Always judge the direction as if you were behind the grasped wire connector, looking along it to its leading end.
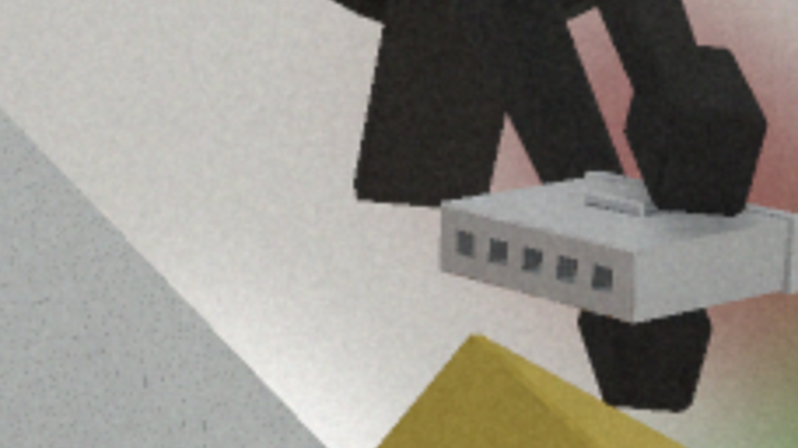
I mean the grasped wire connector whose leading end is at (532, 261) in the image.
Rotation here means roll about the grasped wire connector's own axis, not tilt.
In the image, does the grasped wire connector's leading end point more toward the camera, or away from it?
Toward

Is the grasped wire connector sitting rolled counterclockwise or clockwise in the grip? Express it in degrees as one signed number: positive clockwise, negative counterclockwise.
16.4
